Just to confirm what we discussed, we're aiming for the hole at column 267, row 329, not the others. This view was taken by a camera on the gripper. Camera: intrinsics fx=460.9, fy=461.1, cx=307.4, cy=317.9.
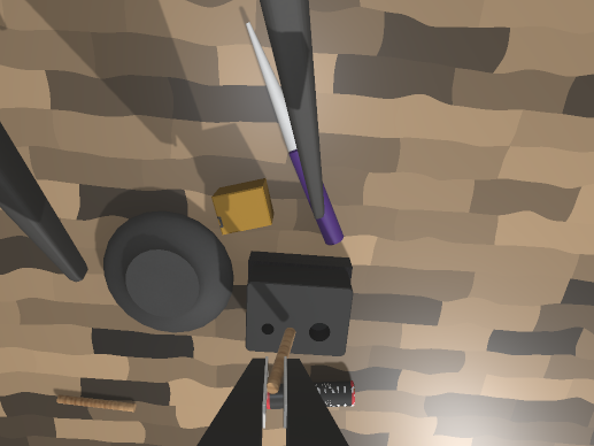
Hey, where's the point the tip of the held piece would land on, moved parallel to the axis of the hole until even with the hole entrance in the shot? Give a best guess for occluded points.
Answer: (290, 327)
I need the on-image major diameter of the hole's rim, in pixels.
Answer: 13 px
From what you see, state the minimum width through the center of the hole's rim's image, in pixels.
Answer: 11 px
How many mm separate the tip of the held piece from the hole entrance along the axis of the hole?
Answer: 5.1 mm
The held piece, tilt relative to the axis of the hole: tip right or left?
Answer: right
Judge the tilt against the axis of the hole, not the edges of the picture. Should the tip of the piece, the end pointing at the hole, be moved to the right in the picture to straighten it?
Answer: No
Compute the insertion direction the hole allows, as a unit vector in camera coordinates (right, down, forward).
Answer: [-0.02, -0.44, 0.90]
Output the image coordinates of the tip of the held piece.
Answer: (290, 332)
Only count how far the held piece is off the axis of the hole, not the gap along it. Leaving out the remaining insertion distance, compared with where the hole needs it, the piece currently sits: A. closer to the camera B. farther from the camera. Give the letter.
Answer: A
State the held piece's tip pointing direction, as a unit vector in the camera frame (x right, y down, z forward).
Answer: [0.12, -0.44, 0.89]
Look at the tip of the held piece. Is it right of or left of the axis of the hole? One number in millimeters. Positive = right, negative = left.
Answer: 10.2
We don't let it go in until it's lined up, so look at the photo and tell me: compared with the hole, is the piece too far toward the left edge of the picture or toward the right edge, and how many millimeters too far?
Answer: Toward the right edge, 10.2 mm
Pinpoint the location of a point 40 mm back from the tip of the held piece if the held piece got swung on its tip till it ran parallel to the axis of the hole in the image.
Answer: (288, 383)
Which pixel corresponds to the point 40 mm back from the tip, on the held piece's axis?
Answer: (273, 383)
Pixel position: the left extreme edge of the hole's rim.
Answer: (261, 328)
